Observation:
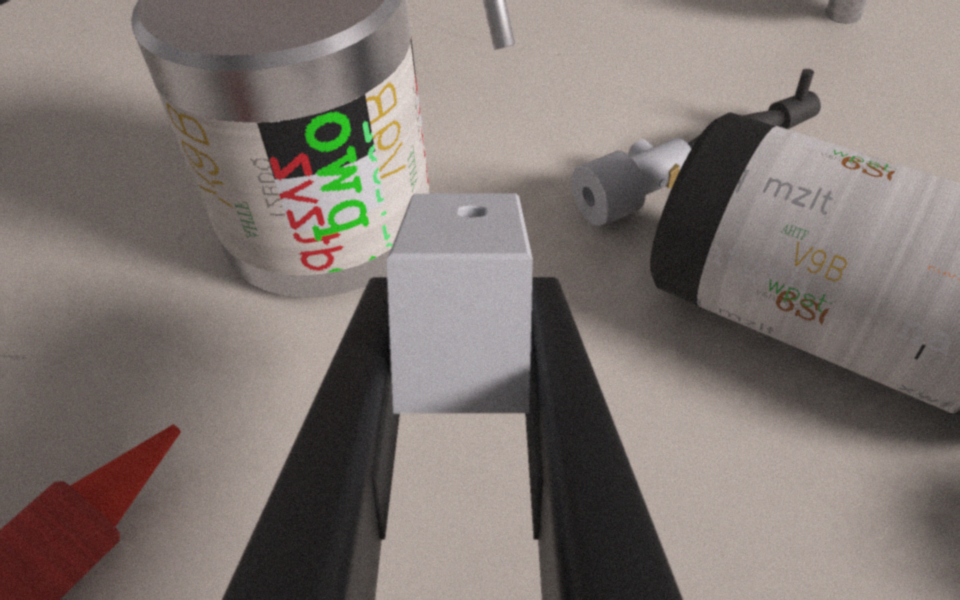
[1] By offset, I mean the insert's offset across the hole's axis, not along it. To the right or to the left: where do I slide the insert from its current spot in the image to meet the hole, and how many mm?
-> To the left, 4.6 mm
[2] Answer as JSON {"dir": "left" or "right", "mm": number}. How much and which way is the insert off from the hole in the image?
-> {"dir": "right", "mm": 4.6}
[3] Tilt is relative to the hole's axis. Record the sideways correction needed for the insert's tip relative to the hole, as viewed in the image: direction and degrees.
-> Left, 13.6°
